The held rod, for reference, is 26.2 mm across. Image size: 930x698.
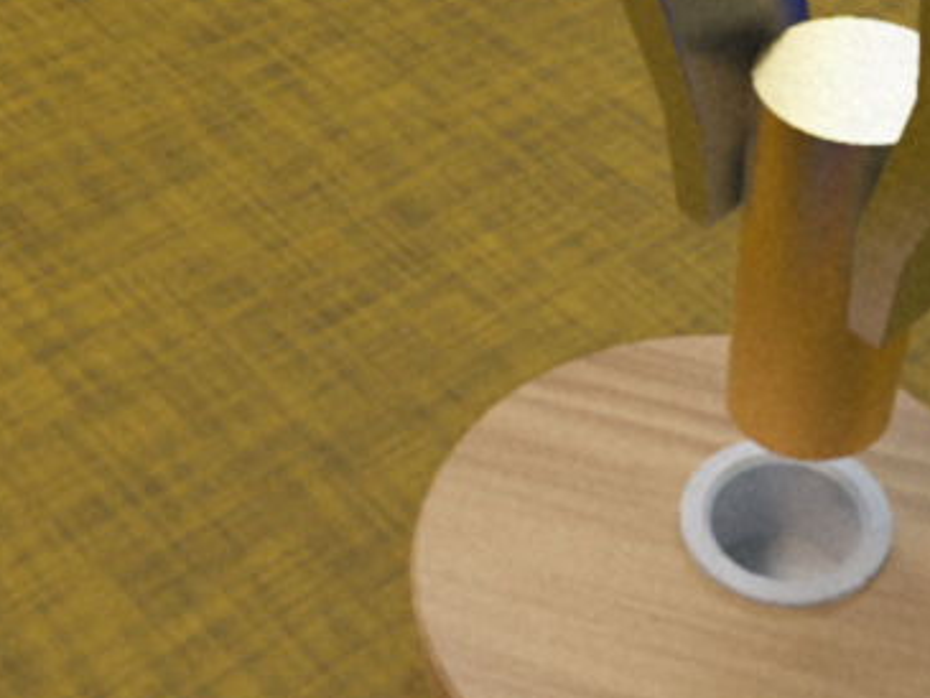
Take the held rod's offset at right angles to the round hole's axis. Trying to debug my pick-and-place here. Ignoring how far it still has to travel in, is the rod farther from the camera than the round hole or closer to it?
Closer

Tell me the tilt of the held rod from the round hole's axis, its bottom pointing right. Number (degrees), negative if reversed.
0

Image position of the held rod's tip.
[809, 399]

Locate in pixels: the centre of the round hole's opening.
[786, 515]

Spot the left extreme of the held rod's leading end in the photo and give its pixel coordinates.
[725, 387]

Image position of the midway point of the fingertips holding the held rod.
[828, 235]

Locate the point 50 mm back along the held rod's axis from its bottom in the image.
[852, 118]

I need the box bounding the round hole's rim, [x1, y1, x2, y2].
[710, 457, 862, 576]

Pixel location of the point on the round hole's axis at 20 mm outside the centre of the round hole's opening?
[799, 436]

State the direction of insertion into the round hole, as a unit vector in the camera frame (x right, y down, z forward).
[-0.04, 0.57, 0.82]

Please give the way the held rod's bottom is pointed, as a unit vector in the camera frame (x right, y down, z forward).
[-0.04, 0.59, 0.81]

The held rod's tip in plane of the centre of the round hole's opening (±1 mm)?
No

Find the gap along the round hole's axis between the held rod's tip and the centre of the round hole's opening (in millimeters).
29.6 mm

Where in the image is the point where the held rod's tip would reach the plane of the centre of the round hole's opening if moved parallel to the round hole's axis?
[789, 519]

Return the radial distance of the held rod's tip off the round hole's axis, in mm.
1.0 mm
